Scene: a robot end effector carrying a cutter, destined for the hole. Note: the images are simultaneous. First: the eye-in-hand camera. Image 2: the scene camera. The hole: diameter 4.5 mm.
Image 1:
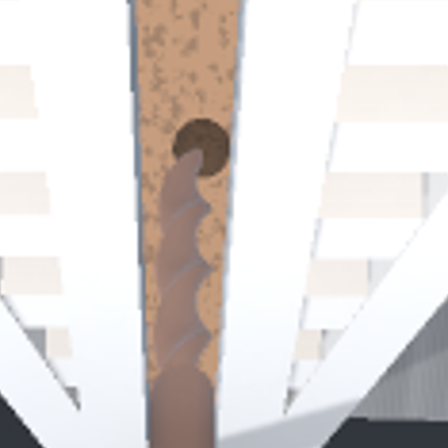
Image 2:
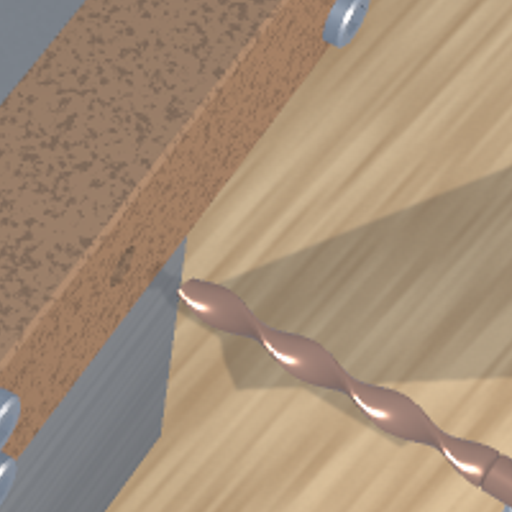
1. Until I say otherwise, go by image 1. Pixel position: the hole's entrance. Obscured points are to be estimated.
[201, 148]
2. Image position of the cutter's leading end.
[185, 170]
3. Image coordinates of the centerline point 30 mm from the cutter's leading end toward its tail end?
[182, 368]
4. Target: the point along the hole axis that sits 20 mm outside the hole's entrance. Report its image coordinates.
[187, 252]
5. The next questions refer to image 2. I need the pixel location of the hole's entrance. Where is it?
[122, 266]
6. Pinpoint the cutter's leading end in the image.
[185, 287]
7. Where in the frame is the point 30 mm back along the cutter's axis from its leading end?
[462, 453]
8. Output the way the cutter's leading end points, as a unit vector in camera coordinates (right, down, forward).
[-0.80, -0.51, 0.31]
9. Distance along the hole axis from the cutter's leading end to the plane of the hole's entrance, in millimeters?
6 mm
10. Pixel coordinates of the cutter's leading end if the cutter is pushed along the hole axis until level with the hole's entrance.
[126, 256]
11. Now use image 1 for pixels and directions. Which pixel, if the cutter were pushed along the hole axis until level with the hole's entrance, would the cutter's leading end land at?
[189, 139]
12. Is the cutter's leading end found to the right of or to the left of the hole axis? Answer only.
Left
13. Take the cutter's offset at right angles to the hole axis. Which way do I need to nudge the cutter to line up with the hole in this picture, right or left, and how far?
Right, 1 mm
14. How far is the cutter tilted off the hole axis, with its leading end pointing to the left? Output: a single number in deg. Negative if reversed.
3
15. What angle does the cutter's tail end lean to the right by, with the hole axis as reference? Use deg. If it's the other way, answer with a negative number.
3
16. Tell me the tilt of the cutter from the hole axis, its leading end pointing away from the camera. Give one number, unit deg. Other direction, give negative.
-2
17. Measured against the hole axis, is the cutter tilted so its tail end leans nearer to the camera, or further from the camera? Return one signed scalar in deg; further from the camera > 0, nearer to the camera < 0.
2
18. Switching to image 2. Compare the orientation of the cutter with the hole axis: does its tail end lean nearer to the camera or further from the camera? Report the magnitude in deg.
Further, 1°
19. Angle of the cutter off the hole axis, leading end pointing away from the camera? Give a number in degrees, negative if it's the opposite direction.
-1
